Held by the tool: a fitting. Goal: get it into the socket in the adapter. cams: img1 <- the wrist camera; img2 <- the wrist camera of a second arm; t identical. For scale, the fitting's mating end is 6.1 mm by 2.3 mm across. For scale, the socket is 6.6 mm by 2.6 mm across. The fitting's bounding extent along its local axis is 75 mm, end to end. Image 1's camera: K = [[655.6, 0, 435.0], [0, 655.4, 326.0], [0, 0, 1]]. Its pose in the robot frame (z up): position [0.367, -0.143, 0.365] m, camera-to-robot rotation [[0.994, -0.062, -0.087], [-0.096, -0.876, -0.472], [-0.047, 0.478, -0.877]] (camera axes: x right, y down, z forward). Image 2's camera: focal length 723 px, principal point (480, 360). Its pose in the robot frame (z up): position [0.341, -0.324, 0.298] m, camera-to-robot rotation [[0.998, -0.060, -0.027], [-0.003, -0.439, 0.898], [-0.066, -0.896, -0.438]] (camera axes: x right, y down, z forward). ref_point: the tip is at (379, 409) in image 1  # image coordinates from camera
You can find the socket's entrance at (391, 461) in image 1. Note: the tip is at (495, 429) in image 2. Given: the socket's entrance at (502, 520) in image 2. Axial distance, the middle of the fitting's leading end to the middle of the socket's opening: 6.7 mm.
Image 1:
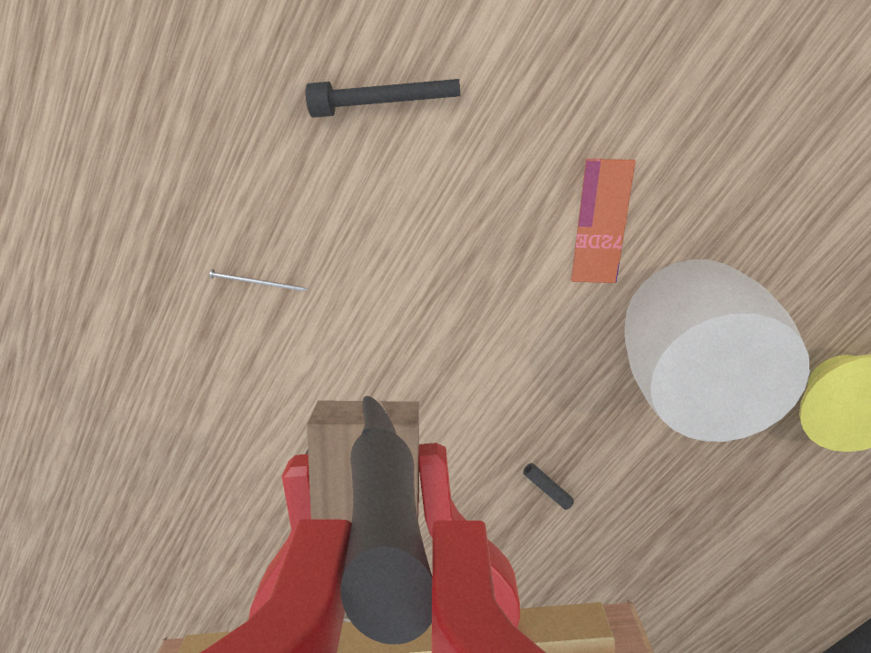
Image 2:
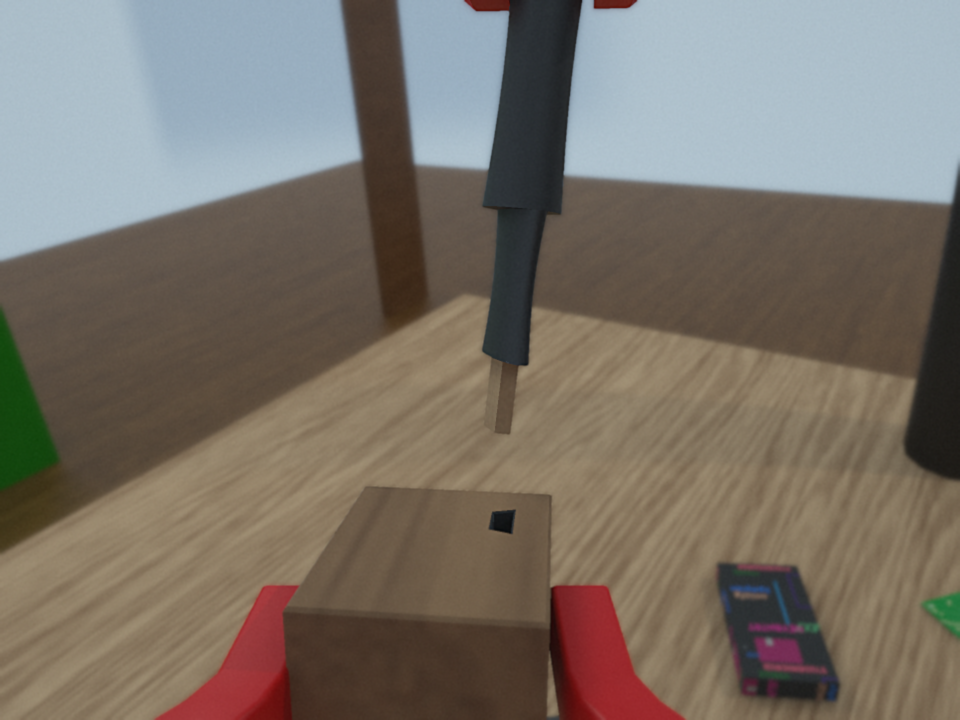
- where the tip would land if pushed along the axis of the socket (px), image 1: (381, 398)
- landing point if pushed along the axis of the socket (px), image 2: (495, 471)
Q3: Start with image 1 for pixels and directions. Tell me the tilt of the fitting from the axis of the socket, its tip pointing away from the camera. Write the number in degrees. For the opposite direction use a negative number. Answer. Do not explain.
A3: 6
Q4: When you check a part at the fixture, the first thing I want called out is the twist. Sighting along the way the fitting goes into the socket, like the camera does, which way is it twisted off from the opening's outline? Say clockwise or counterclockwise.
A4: counterclockwise
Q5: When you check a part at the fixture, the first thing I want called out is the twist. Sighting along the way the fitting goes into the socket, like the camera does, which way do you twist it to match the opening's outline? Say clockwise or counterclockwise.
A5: clockwise
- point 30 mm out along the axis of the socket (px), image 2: (504, 290)
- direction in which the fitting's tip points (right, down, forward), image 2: [-0.11, 0.98, 0.15]
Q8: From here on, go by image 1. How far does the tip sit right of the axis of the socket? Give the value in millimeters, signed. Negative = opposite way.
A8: -5.0
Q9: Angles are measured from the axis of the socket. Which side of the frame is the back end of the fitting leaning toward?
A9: Right
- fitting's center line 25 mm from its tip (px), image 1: (381, 448)
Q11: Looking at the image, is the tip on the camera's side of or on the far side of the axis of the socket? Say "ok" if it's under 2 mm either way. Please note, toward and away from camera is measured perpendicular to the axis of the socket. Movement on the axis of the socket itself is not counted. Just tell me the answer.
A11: camera's side
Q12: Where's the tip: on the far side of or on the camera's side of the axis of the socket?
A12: camera's side
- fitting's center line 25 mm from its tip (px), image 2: (515, 262)
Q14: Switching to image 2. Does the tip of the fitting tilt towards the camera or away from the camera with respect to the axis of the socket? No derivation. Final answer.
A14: towards
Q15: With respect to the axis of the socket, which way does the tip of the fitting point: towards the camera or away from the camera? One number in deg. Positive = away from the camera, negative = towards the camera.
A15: -5
